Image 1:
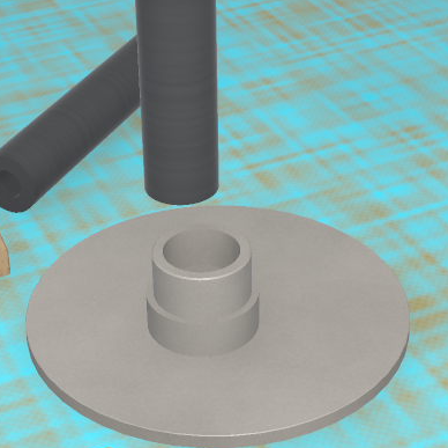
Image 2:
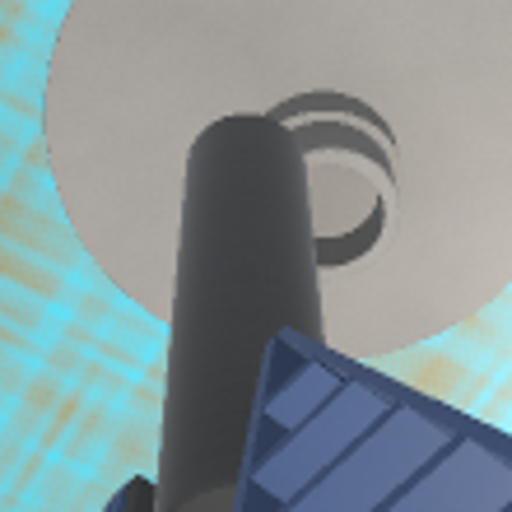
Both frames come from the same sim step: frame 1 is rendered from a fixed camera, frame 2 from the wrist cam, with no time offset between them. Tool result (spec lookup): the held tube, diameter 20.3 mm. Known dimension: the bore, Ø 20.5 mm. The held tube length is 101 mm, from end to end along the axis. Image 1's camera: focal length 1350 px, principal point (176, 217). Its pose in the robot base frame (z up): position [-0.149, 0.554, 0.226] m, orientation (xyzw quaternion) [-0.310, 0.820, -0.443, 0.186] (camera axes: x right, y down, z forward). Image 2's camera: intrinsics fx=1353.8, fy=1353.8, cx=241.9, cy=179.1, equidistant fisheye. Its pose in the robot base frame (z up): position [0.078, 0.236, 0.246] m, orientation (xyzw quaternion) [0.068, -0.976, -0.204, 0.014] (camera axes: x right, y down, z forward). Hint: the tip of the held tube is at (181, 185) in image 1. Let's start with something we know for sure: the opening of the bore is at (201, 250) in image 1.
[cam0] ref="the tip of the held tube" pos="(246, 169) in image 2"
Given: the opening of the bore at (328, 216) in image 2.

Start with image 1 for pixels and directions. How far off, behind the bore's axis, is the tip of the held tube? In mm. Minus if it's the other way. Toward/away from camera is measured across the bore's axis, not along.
18.8

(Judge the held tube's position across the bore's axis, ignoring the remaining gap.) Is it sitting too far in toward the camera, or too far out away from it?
Too far out away from it
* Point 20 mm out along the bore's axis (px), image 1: (199, 184)
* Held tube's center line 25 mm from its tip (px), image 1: (179, 103)
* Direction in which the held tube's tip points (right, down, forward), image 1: [0.03, 0.84, 0.54]
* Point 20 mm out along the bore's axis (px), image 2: (335, 267)
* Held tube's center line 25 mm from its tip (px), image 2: (246, 234)
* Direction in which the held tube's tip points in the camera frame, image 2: [0.00, -0.40, 0.92]
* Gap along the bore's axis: 8.6 mm
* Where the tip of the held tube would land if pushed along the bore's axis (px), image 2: (246, 150)
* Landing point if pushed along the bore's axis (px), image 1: (182, 212)
